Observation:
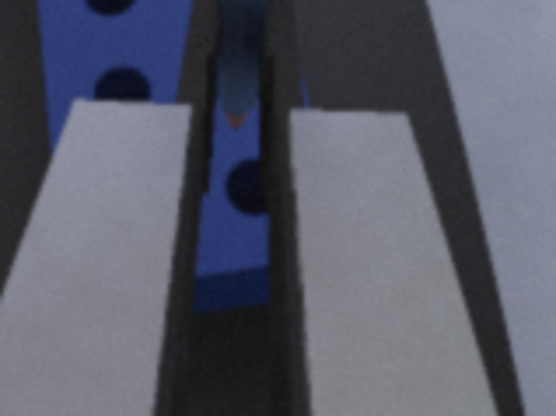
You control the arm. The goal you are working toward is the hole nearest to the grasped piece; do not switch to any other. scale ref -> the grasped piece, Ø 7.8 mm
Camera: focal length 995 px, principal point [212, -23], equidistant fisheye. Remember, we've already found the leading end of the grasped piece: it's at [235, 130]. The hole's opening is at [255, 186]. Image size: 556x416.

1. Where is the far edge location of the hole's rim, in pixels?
[258, 158]
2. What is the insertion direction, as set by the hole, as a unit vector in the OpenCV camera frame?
[0.00, 0.46, 0.89]
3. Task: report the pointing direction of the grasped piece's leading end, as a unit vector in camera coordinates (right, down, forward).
[0.00, 0.50, 0.87]
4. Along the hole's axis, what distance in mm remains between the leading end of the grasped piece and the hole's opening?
Unclear at this size: about 23 to 48 mm. A closer look would help.
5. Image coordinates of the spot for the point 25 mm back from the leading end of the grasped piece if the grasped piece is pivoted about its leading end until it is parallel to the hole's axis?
[238, 87]
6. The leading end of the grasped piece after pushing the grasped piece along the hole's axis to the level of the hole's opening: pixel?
[232, 184]
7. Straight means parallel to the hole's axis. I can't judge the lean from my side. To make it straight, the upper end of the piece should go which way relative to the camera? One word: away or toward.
toward
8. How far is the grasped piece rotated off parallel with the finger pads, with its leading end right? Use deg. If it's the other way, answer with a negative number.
0
